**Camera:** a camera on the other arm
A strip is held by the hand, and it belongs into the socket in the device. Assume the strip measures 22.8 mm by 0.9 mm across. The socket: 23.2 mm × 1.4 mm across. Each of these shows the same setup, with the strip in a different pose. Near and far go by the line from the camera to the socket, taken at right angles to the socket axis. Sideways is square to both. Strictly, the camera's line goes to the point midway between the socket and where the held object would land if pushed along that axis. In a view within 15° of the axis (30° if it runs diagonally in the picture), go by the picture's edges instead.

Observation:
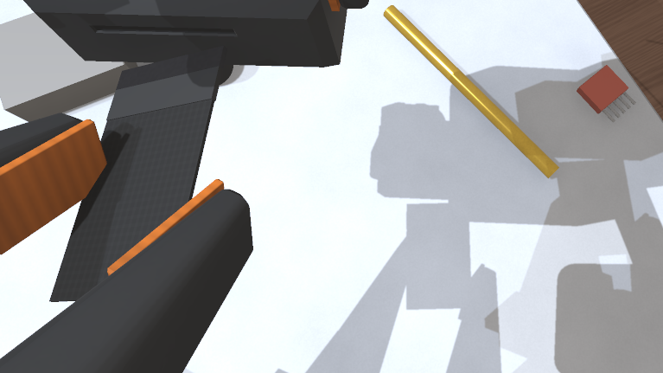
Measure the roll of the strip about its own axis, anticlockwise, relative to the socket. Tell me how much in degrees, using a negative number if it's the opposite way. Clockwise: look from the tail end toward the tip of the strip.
21

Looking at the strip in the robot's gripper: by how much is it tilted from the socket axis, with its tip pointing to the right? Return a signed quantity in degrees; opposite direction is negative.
0

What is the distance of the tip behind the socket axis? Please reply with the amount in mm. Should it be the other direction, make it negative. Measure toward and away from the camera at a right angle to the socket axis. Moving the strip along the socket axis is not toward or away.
4.1

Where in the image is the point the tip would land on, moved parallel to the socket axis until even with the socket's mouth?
[176, 48]

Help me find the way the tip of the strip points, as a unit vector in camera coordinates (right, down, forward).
[0.03, -0.91, 0.41]

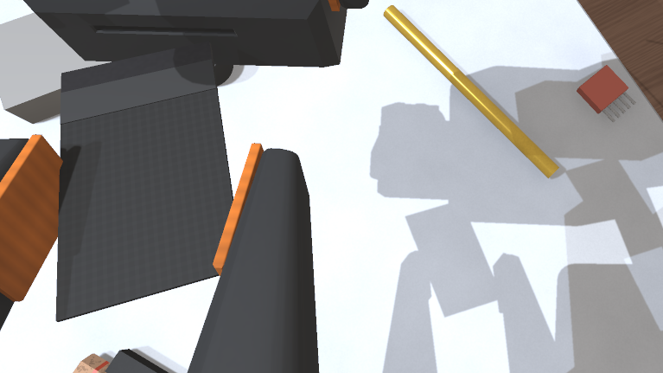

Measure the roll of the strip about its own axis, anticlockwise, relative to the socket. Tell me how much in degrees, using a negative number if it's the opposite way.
-2

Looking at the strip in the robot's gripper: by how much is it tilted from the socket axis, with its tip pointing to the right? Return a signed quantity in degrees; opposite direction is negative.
-14

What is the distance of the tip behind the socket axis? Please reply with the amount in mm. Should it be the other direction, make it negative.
2.2

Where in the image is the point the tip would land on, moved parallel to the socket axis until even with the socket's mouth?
[146, 32]

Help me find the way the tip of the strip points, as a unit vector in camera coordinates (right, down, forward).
[-0.31, -0.84, 0.46]

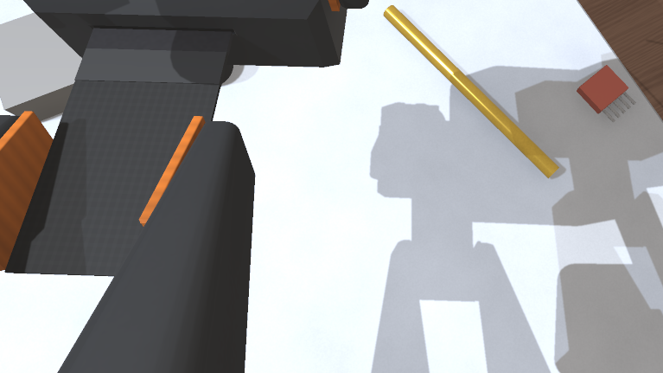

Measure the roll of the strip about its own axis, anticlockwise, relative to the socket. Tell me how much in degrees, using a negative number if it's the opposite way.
0

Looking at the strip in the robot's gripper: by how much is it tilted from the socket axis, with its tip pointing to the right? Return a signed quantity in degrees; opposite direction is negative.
0

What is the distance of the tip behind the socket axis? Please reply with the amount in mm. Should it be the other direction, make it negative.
0.0

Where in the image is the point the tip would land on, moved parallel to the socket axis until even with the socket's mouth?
[163, 31]

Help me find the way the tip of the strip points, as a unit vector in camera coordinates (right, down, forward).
[0.03, -0.91, 0.41]

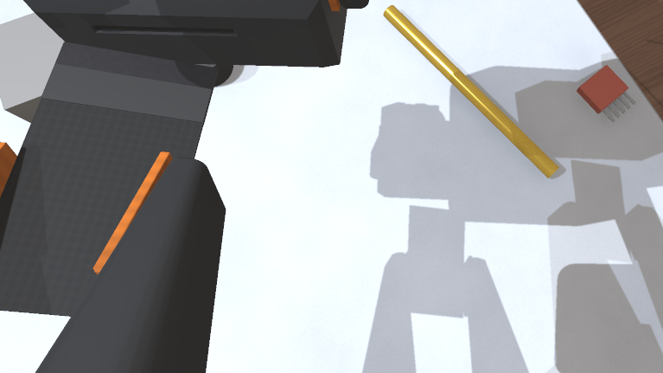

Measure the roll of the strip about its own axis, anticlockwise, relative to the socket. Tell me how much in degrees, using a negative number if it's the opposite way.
-13

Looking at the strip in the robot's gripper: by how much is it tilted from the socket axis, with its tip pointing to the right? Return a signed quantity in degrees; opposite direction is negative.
1

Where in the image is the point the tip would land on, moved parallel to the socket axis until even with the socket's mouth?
[152, 29]

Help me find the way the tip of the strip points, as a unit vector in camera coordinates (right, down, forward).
[0.06, -0.92, 0.39]

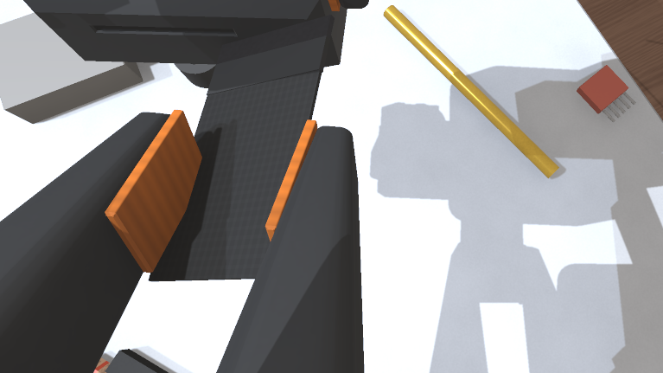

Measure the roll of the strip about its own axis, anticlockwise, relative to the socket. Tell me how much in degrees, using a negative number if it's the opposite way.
26

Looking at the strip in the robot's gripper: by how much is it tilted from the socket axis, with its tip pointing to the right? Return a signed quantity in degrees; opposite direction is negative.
3

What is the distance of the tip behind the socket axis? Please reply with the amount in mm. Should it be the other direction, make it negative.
-10.1

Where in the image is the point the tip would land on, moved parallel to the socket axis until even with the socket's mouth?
[276, 29]

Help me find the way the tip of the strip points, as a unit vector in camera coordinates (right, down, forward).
[0.09, -0.90, 0.42]

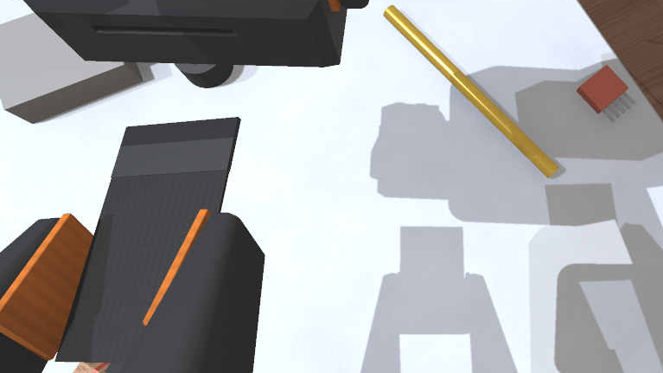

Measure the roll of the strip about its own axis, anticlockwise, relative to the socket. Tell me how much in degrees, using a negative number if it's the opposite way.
13

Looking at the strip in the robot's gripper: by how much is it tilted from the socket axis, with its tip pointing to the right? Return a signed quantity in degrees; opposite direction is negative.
0

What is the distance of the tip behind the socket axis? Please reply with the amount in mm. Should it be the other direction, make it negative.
10.9

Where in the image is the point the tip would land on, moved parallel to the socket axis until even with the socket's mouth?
[195, 74]

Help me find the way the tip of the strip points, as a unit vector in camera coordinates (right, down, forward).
[0.03, -0.91, 0.41]

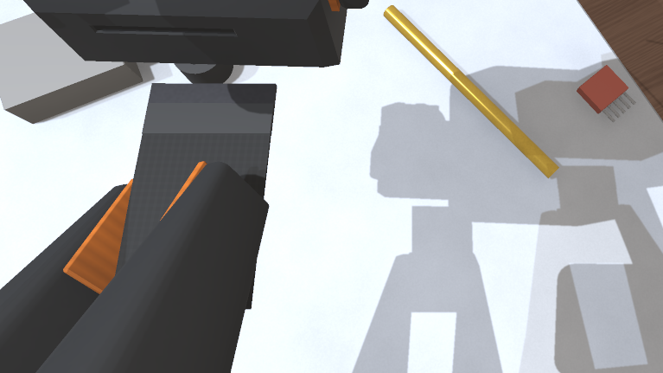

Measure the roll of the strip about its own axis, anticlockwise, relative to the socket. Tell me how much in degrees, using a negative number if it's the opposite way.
0

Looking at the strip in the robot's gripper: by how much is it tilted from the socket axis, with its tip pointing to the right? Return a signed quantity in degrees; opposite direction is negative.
-4

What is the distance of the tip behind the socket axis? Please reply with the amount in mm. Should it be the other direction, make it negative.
9.2

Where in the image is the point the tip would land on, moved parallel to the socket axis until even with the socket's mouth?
[217, 75]

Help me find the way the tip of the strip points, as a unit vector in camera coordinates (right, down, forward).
[0.00, -0.94, 0.33]

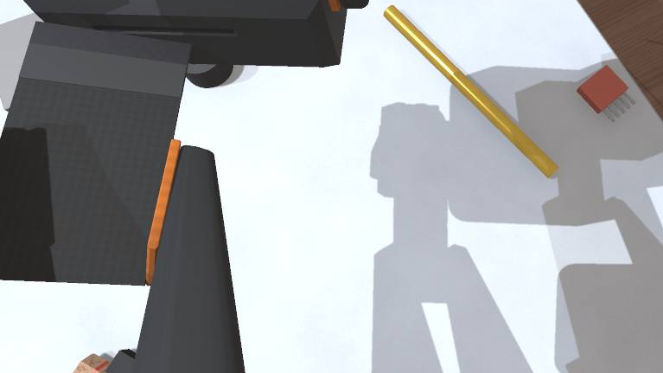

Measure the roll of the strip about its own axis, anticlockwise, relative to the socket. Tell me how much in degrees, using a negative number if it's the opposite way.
-16

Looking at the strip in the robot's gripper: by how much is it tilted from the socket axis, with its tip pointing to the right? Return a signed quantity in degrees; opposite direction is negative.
-4

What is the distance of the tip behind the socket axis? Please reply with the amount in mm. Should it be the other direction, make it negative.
4.9

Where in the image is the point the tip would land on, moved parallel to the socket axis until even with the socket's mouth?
[117, 31]

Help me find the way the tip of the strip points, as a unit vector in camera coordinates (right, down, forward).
[0.01, -0.94, 0.33]
